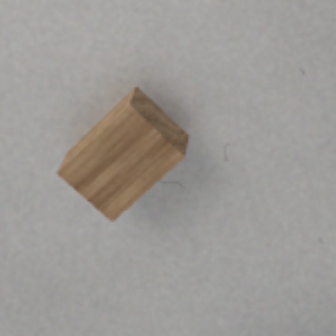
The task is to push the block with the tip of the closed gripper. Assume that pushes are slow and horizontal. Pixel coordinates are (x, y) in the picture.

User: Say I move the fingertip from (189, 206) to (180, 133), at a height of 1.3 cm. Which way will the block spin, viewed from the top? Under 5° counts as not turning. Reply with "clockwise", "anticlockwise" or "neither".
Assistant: anticlockwise
